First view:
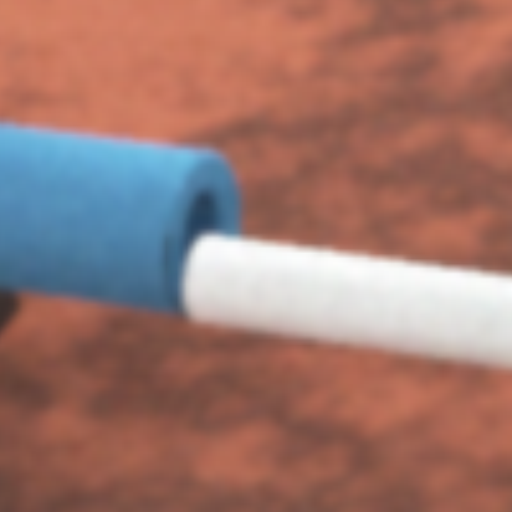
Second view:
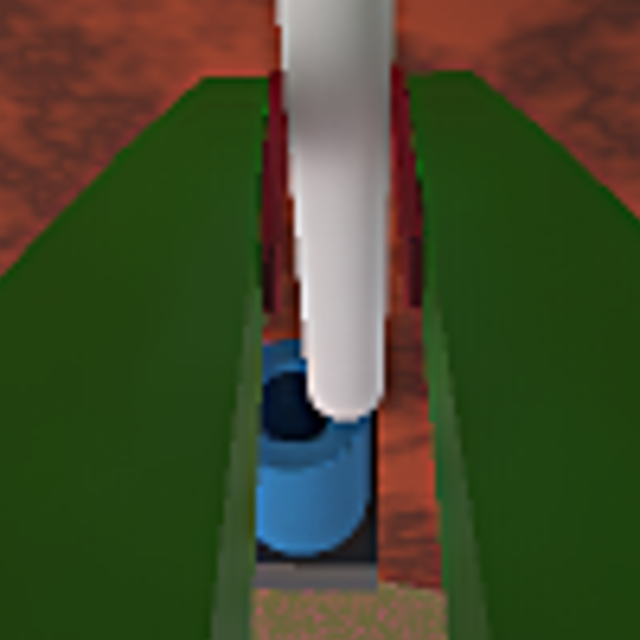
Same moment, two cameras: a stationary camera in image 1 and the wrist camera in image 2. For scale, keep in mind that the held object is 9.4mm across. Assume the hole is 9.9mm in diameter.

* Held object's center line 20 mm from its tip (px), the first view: [367, 303]
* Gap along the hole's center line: 2.8 mm
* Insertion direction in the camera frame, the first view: [-0.89, -0.13, 0.44]
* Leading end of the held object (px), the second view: [345, 384]
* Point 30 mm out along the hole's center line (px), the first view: [450, 269]
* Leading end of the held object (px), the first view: [203, 279]
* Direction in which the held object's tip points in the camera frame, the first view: [-0.89, -0.13, 0.44]
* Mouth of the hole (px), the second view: [293, 403]
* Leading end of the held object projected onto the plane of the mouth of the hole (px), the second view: [345, 393]
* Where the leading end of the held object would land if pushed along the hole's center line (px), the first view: [181, 276]
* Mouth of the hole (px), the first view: [205, 235]
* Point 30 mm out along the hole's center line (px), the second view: [282, 294]
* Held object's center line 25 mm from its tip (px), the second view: [343, 292]
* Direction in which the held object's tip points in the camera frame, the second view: [0.02, 0.62, 0.78]
